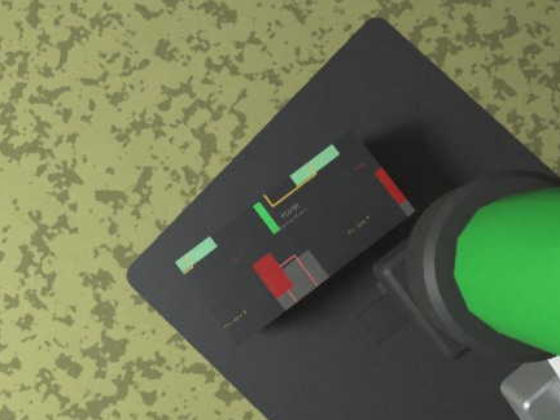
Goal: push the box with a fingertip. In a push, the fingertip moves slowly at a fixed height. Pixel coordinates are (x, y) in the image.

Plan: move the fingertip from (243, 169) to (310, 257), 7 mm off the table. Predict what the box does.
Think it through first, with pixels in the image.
In the image, it goes mostly down.
The center of mass is at (296, 238).
The push's line passes through the center of mass.
Pushing down, through the center of mass, slides it with almost no turn.
Answer: It slides along with almost no turn.
